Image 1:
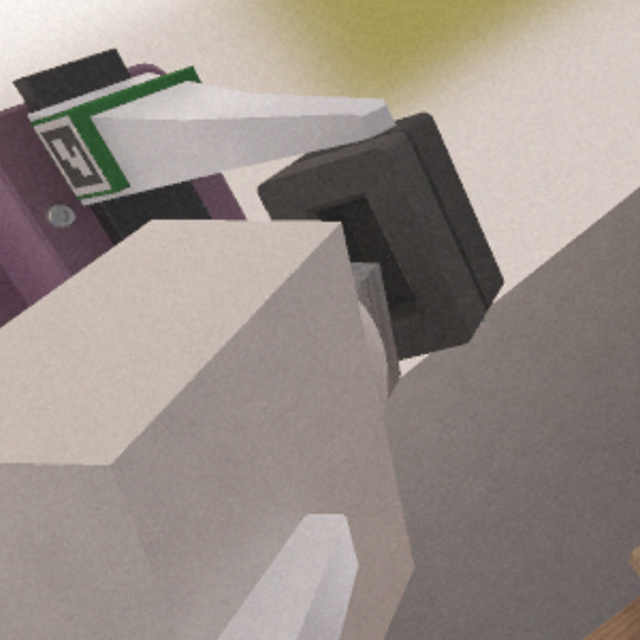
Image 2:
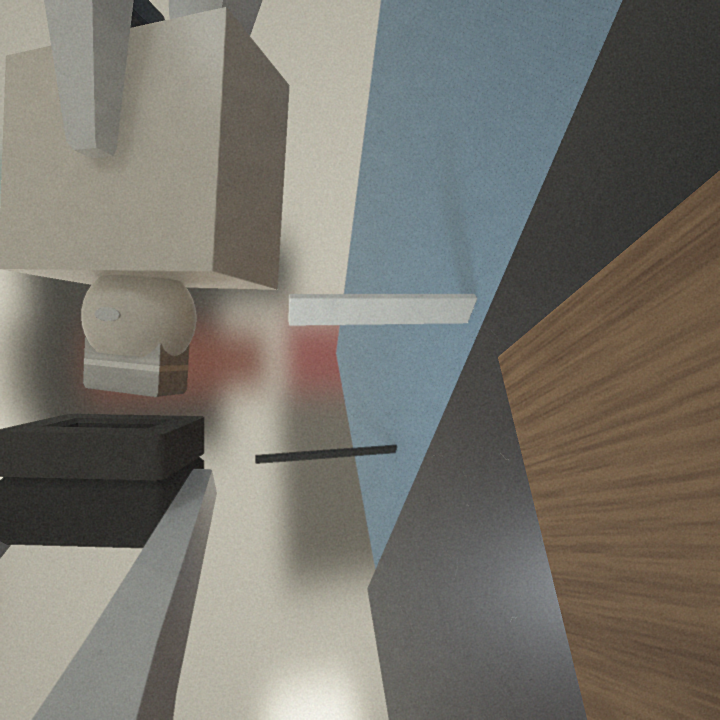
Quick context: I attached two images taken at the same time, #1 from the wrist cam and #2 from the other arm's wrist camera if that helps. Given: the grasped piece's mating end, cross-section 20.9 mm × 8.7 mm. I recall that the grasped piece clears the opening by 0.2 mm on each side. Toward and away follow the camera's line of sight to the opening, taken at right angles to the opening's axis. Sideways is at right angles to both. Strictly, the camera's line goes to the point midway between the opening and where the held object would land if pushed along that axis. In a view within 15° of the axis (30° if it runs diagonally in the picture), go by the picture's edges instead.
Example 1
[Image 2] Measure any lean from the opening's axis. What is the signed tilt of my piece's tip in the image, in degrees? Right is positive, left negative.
-3°
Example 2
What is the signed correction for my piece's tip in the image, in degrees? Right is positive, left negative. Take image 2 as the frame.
3°
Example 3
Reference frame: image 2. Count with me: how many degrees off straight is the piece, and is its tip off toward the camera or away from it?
2 degrees, away from the camera.
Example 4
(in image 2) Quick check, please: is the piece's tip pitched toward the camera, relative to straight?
No
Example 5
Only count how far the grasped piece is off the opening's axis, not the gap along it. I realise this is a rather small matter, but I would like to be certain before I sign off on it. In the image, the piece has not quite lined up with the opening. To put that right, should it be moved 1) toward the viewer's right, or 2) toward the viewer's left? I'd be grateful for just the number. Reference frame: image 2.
2
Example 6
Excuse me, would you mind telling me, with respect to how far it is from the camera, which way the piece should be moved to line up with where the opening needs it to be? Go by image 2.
Farther from the camera
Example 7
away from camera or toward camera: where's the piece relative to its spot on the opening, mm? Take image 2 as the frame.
toward camera, 3.3 mm
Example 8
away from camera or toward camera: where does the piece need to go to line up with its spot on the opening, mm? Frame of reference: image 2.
away from camera, 3.3 mm
